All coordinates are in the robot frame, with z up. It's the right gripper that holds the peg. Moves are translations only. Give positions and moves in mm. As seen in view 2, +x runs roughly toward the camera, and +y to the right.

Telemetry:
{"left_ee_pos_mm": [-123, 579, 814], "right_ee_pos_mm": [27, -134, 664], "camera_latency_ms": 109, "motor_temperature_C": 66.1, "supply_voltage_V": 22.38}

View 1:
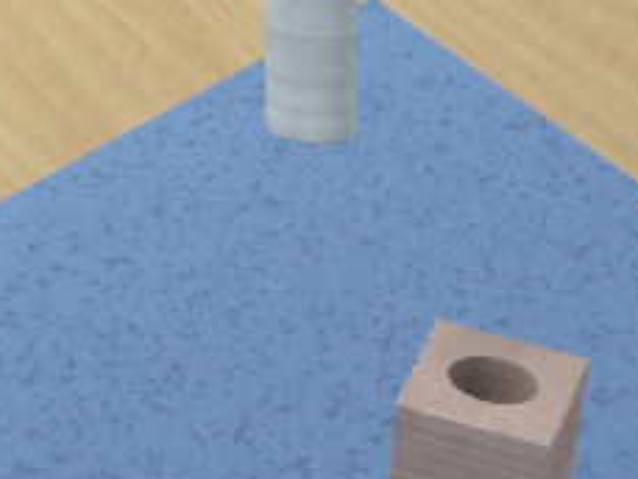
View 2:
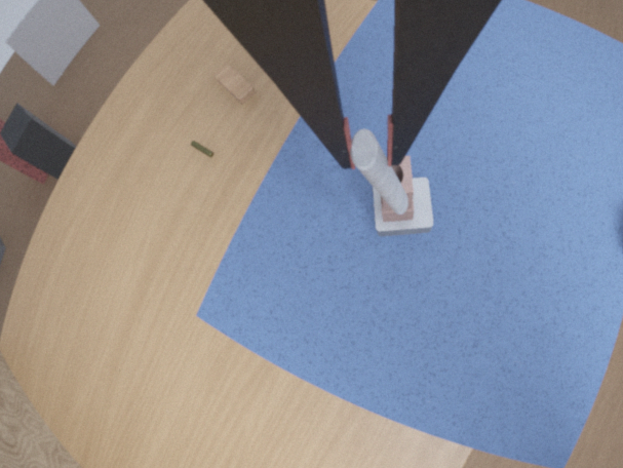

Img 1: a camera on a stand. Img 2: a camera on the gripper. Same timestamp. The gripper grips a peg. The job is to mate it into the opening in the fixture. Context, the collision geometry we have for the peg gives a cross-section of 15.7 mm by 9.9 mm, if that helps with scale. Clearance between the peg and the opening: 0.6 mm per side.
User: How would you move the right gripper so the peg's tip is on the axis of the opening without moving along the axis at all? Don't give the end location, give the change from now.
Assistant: [-36, 1, 0]
